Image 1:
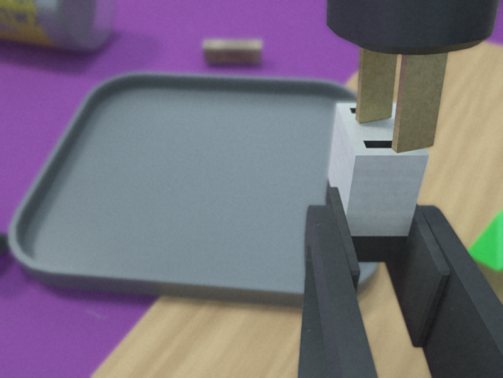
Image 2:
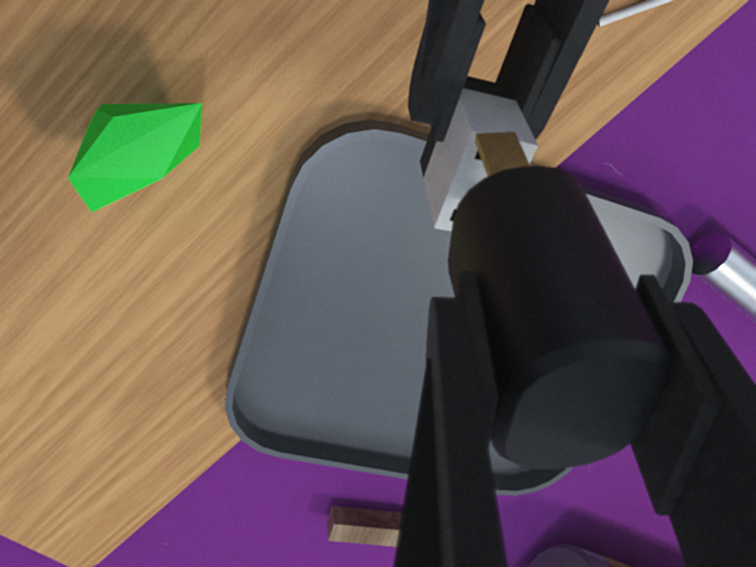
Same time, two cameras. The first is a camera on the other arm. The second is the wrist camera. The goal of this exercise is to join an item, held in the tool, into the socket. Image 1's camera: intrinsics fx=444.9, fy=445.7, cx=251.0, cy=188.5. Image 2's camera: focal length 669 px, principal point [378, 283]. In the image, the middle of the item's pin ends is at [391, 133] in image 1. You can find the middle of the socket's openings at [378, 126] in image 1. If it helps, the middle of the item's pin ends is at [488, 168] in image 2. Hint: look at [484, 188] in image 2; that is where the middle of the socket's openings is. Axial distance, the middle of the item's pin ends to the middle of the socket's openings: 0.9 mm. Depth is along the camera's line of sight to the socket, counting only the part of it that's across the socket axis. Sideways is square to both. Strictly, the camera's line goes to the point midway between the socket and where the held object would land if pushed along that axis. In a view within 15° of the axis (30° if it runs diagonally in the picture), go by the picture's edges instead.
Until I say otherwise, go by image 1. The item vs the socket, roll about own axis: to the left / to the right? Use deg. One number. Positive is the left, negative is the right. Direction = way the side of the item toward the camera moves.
-14
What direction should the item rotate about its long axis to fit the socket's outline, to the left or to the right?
left
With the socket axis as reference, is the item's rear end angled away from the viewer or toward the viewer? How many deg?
away, 3°
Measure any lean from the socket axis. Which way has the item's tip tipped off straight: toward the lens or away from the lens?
Toward the lens, by 3°.
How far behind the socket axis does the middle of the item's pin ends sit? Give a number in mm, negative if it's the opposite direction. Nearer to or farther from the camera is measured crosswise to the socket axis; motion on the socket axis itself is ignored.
-3.8
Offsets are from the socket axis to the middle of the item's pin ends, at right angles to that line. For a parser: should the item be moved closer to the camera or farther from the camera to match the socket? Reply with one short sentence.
It should be moved farther from the camera.
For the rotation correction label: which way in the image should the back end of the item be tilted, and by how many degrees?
Right, 5°
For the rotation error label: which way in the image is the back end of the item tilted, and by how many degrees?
Left, 5°
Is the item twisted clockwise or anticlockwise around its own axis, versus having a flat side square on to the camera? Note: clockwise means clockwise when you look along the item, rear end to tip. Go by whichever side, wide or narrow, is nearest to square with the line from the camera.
anticlockwise
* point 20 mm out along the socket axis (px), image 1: [400, 6]
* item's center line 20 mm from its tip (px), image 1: [404, 5]
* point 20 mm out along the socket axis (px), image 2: [509, 261]
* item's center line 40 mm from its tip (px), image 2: [559, 358]
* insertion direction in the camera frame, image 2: [-0.06, -0.65, 0.76]
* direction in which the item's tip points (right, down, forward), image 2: [-0.10, -0.71, 0.69]
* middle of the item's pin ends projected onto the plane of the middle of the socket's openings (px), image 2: [487, 165]
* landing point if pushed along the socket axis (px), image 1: [390, 138]
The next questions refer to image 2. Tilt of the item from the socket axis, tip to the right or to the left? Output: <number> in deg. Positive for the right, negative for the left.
0
